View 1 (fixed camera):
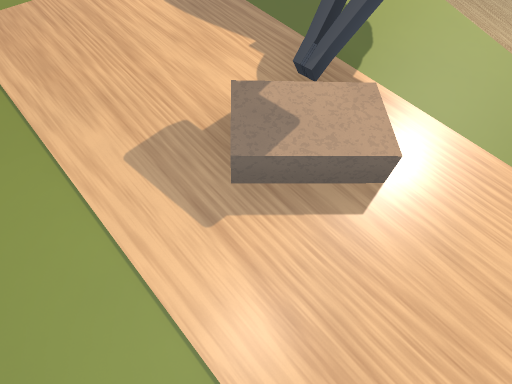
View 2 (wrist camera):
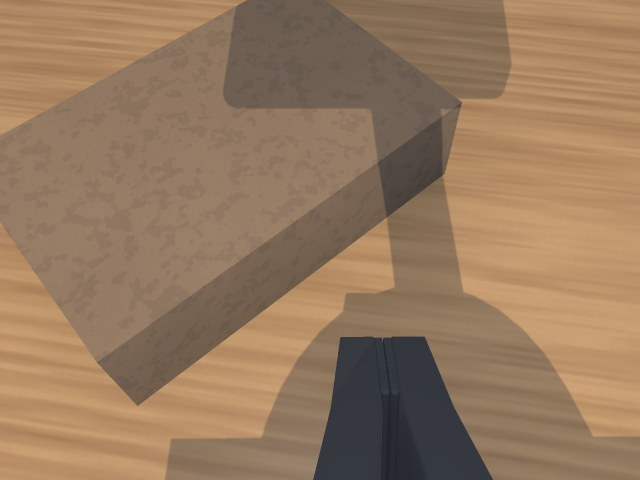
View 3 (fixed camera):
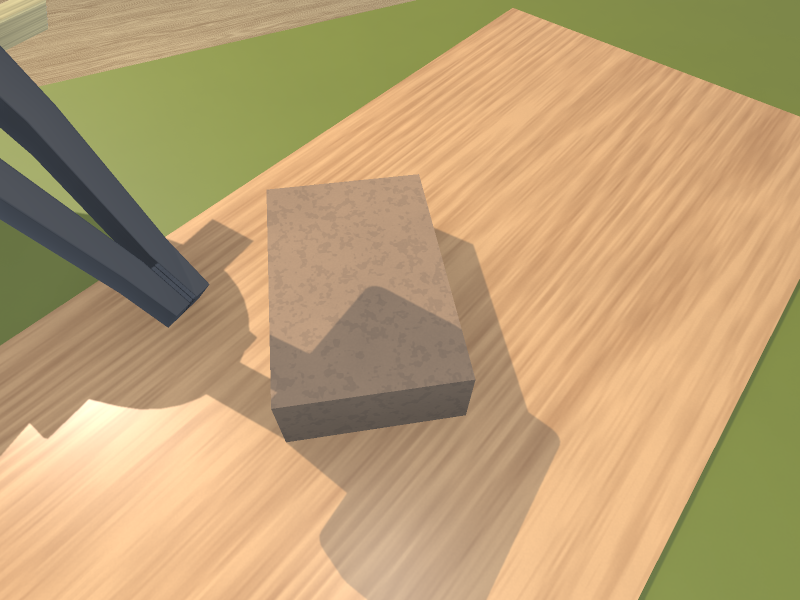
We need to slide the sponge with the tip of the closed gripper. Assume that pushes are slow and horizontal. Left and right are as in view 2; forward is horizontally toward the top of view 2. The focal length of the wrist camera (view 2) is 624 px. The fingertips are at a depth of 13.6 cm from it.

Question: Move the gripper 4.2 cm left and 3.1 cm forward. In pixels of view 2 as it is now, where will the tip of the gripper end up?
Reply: [203, 259]

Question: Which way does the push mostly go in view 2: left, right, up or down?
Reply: left

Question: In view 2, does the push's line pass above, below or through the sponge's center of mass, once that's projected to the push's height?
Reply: Below it

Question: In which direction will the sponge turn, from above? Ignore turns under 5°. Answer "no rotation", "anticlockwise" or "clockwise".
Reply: clockwise

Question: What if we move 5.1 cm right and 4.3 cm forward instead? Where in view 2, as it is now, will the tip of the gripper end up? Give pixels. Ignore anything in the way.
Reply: [575, 214]
